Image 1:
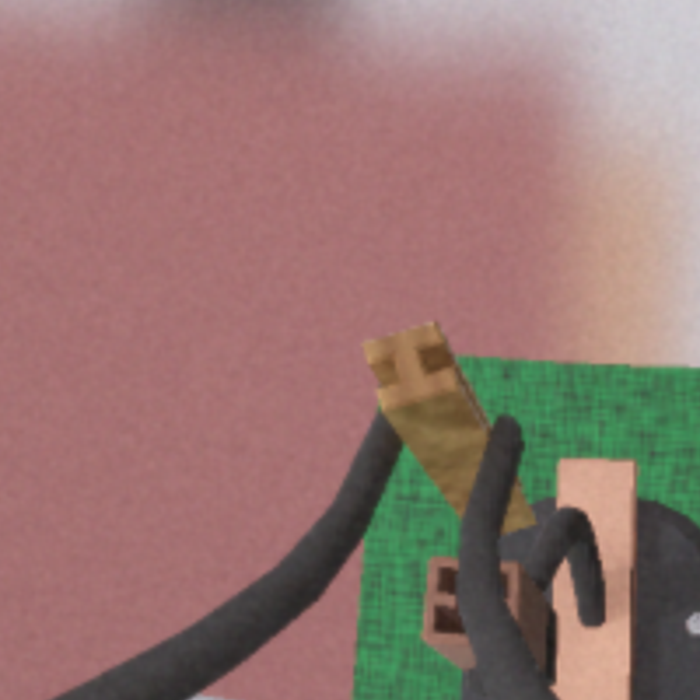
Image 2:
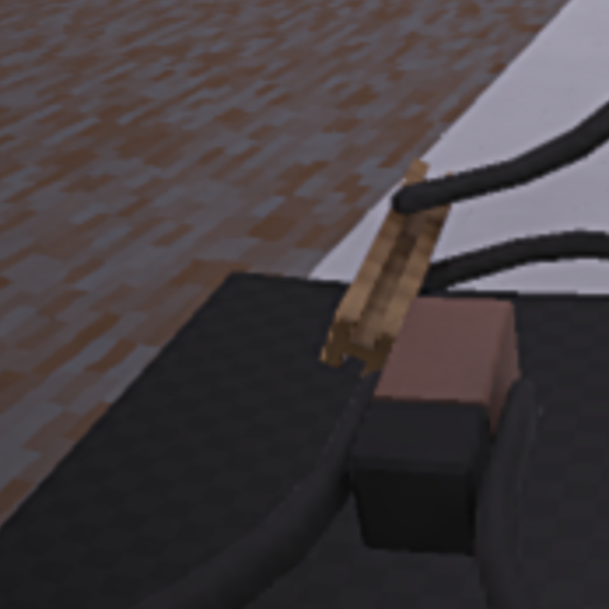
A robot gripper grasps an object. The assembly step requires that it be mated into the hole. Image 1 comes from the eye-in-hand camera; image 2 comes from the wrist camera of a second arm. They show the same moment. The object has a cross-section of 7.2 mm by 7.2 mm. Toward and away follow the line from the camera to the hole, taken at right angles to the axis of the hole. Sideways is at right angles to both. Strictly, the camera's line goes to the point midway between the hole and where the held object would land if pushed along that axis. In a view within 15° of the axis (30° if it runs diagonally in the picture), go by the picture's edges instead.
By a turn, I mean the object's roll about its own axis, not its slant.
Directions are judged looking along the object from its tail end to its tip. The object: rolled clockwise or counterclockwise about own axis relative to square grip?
Counterclockwise
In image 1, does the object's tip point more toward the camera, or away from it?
Away
